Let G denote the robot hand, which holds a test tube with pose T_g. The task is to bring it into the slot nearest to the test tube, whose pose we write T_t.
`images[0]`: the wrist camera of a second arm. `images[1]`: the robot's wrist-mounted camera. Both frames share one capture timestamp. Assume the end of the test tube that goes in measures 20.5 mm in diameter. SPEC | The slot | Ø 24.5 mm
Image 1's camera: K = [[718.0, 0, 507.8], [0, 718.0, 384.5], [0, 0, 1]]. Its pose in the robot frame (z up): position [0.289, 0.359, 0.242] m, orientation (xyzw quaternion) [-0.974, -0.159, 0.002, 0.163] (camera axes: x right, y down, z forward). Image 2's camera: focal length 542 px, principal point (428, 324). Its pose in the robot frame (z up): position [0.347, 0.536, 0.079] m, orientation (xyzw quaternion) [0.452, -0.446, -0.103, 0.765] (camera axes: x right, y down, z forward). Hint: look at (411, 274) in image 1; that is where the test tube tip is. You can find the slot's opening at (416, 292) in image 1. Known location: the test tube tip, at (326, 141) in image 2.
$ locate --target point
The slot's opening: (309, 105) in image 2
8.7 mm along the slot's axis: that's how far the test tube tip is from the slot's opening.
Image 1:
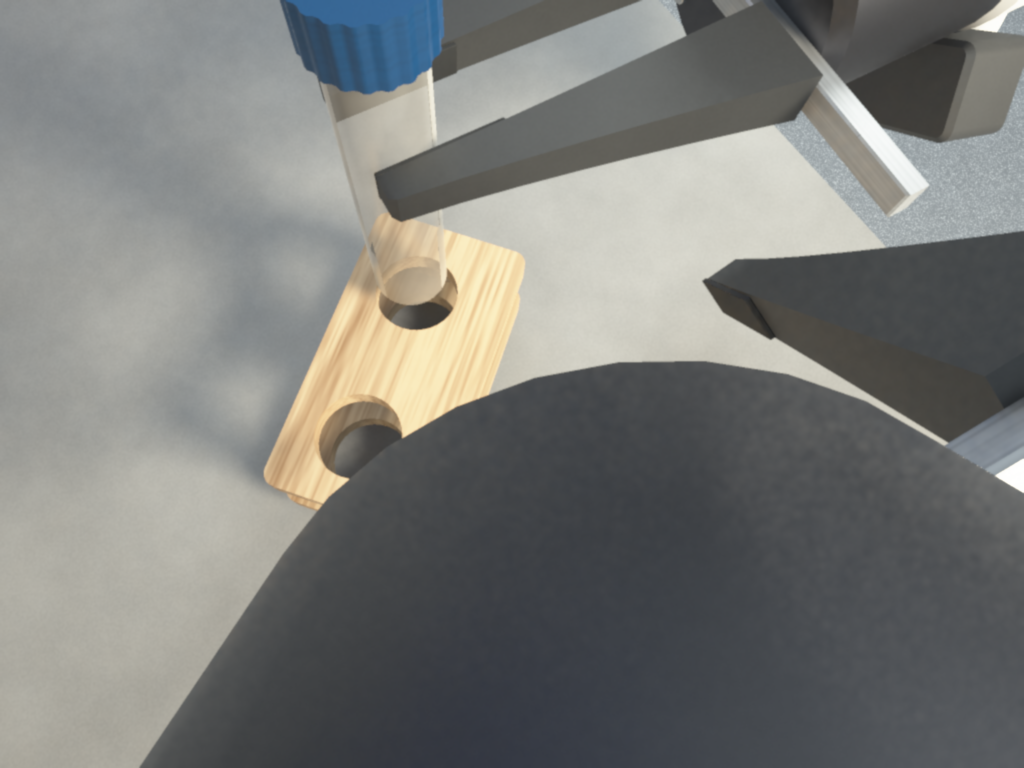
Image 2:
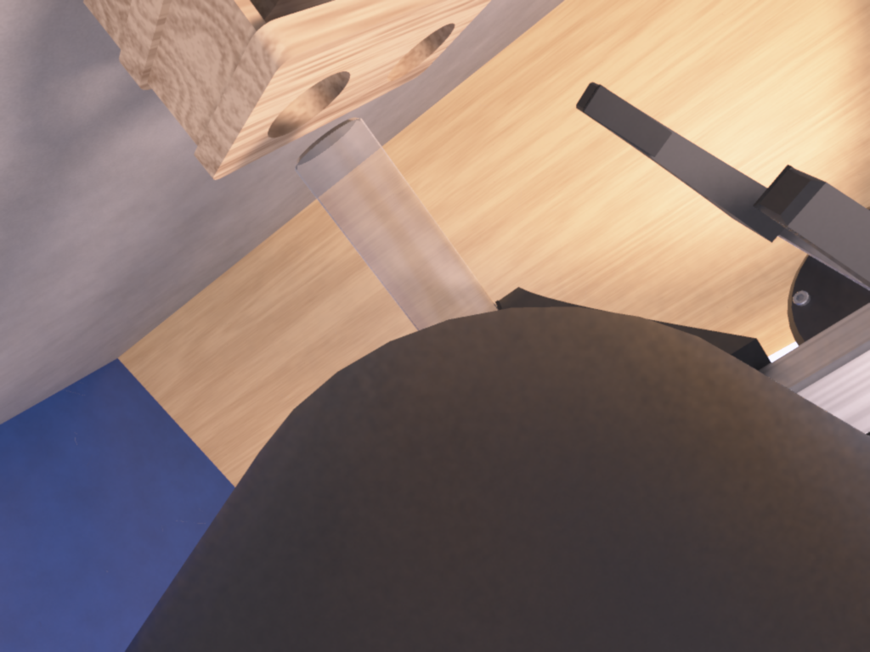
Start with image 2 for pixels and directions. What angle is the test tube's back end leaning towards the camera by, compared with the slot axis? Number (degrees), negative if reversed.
0
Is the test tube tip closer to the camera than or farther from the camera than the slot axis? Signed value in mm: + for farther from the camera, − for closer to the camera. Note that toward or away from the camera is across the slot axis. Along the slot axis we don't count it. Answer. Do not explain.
0.4
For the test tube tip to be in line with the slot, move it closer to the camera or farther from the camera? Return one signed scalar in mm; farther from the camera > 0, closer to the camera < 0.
-0.4
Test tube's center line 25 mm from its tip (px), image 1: (403, 228)
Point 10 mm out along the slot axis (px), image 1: (414, 277)
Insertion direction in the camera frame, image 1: [-0.05, 0.32, 0.95]
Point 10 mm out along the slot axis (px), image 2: (335, 141)
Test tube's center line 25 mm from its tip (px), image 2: (388, 225)
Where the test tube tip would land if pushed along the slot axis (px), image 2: (303, 111)
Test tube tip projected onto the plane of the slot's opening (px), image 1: (413, 287)
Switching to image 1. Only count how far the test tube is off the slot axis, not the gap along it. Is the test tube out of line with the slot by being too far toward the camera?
No
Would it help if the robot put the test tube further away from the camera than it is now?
No
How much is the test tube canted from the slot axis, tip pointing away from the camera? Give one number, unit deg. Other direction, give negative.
0
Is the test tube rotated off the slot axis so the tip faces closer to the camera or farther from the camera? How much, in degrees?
0 degrees
